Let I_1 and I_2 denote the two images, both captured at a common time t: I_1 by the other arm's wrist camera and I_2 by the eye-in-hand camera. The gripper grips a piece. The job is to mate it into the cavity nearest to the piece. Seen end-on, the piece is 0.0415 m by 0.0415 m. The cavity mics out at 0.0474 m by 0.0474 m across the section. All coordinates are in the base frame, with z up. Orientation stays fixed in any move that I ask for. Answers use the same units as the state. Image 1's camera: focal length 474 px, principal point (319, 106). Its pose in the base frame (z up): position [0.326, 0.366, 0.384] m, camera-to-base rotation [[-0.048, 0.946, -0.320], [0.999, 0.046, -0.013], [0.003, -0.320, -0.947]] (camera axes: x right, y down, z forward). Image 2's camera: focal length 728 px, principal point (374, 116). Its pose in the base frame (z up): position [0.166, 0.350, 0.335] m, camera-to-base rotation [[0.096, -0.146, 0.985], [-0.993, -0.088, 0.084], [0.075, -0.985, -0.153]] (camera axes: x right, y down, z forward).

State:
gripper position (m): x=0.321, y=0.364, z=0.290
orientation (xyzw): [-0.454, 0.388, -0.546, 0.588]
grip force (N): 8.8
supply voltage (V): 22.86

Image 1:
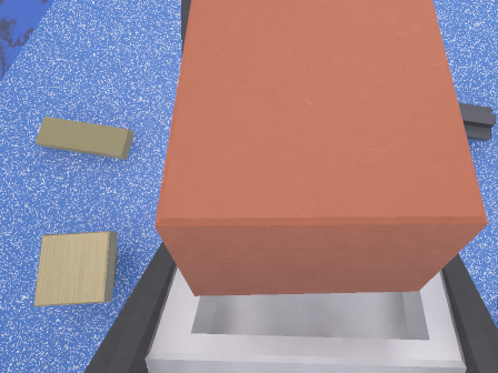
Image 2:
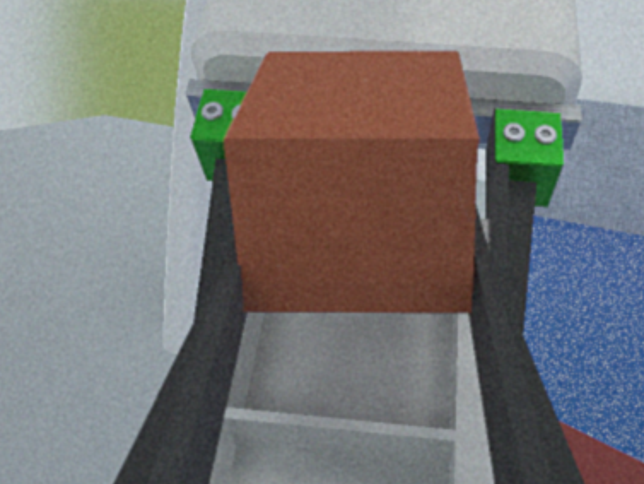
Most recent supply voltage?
22.86 V
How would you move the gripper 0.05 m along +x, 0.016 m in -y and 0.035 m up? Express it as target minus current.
x=0.050, y=-0.016, z=0.035
